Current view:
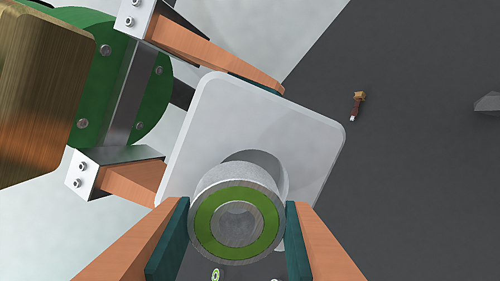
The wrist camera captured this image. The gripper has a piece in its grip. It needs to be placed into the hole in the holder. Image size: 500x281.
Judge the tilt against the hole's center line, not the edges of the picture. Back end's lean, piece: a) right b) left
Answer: b
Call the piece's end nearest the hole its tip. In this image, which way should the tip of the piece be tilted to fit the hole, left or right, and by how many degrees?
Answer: Left, 4 degrees
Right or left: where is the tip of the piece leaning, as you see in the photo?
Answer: right
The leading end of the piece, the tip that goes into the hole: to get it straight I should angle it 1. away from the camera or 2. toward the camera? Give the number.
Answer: 1
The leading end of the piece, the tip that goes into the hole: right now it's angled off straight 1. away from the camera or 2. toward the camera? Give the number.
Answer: 2
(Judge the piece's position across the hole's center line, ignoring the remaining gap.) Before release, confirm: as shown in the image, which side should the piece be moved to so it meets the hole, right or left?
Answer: Right
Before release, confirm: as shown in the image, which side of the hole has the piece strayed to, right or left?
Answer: Left
